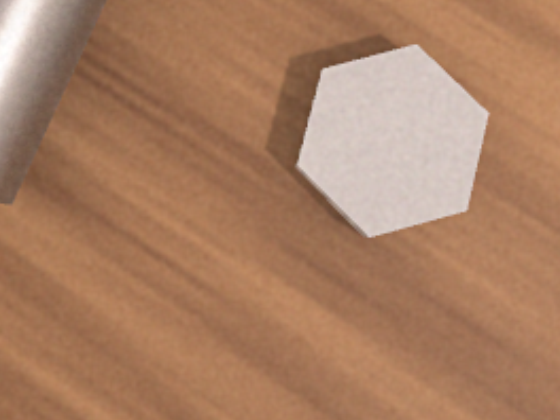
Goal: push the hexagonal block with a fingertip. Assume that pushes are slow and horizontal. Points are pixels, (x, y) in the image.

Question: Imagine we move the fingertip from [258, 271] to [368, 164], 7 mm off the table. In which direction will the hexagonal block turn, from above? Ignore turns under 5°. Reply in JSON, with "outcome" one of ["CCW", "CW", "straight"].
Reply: {"outcome": "straight"}
